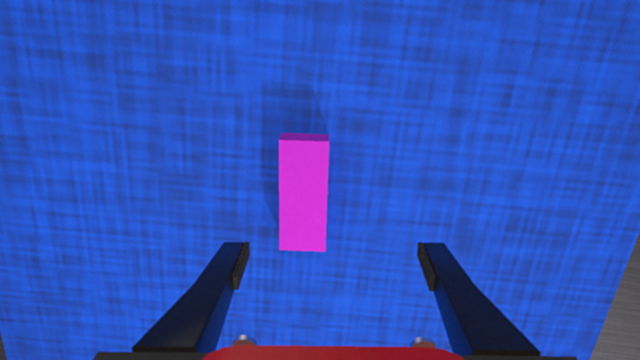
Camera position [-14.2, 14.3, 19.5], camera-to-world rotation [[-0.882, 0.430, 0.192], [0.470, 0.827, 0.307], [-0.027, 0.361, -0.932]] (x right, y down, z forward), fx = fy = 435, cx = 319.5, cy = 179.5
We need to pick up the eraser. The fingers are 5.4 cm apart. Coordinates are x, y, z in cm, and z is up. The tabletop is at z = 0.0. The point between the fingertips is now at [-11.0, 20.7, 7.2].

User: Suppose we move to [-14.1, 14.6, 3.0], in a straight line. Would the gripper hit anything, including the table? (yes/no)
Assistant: no
